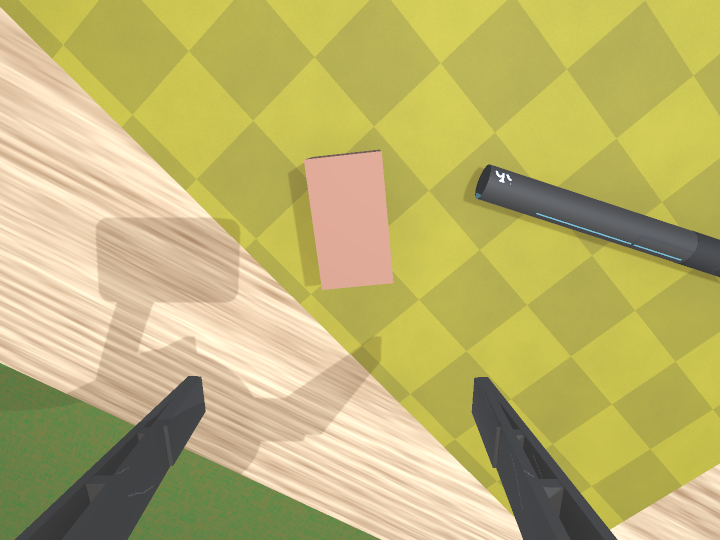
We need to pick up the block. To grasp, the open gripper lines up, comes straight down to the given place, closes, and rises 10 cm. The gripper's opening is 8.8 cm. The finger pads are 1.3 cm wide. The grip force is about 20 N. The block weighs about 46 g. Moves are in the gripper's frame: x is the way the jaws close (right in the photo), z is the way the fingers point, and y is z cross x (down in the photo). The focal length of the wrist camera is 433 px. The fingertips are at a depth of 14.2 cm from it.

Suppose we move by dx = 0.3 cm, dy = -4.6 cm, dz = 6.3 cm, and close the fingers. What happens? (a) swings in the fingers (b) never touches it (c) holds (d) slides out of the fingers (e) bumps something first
c

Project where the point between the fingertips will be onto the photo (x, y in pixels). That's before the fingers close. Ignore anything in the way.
(352, 219)

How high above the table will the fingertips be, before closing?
2.1 cm

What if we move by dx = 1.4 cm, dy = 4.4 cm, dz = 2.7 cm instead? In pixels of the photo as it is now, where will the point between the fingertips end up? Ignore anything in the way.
(377, 452)

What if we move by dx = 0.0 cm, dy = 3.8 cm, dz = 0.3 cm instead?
(340, 483)

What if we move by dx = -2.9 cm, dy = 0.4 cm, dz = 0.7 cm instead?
(254, 392)

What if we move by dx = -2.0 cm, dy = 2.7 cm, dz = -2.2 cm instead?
(268, 512)
